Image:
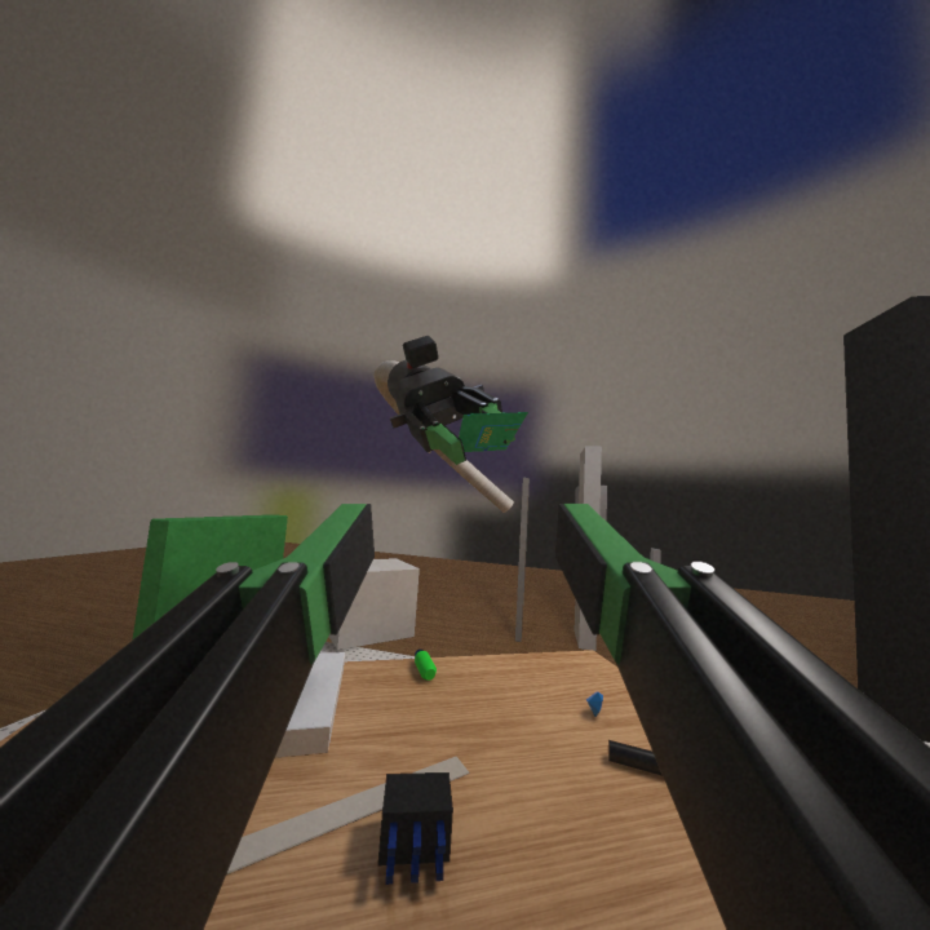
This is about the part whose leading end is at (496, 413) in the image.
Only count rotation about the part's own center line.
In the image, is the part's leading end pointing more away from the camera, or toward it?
Toward
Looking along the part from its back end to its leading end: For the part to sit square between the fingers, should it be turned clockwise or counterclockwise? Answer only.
Clockwise
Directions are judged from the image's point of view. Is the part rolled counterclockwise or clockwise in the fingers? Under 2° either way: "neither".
Clockwise
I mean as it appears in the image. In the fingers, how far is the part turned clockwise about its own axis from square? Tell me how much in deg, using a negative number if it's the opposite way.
20
